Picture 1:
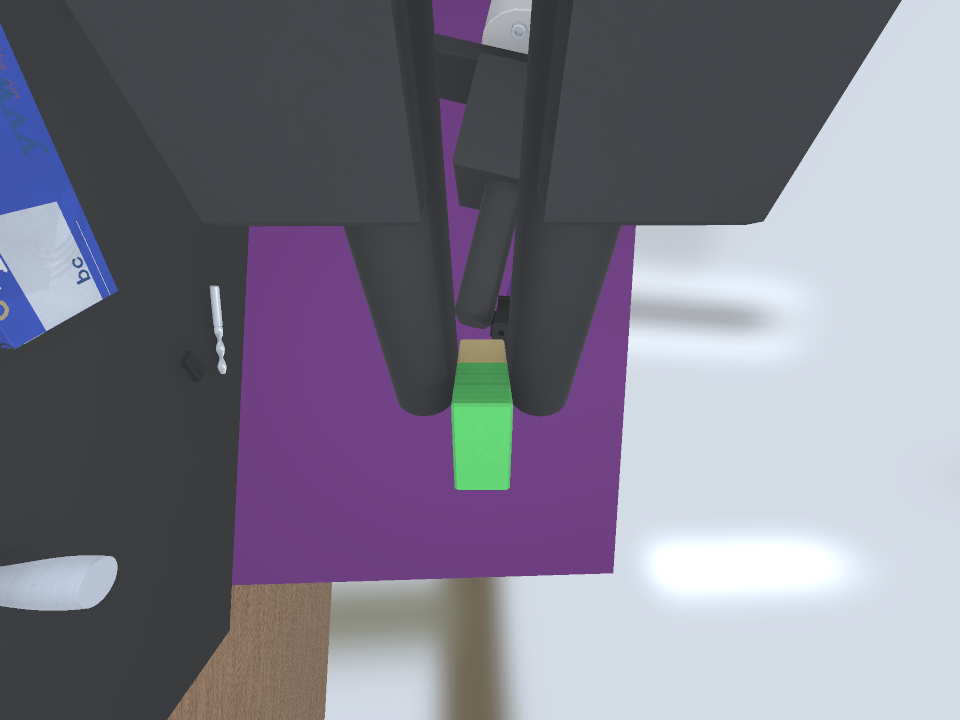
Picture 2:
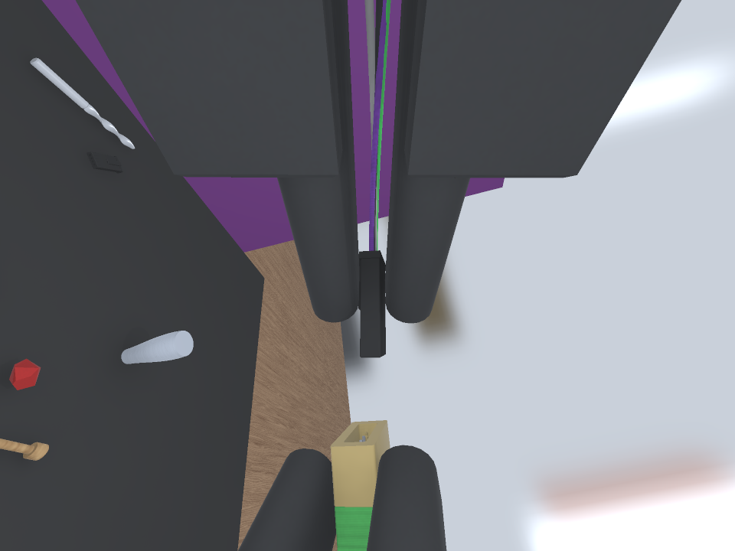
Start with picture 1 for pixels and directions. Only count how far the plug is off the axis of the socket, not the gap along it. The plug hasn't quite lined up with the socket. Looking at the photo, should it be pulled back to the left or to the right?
It should be pulled back to the left.
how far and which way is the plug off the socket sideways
5.5 mm right
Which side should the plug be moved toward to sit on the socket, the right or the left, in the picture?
left
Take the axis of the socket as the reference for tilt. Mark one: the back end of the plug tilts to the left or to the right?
right
